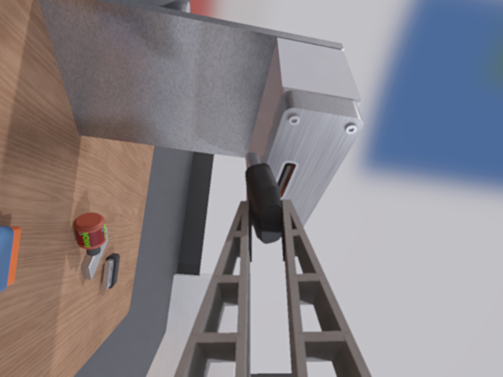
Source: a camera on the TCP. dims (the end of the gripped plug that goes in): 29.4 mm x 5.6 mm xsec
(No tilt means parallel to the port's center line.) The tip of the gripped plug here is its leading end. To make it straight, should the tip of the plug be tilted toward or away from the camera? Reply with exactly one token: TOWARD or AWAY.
TOWARD

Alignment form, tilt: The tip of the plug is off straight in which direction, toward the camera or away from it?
The tip is off straight by 3° away from the camera.

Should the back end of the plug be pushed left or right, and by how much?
Left, 15°

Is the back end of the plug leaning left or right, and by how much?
Right, 15°

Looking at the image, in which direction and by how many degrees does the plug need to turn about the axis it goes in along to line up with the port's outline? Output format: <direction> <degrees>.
clockwise 14

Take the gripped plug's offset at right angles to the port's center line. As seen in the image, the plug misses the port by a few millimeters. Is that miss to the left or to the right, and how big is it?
To the left, 16.0 mm

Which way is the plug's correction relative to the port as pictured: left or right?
Right

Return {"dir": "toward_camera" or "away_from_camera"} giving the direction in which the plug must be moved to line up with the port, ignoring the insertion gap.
{"dir": "away_from_camera"}
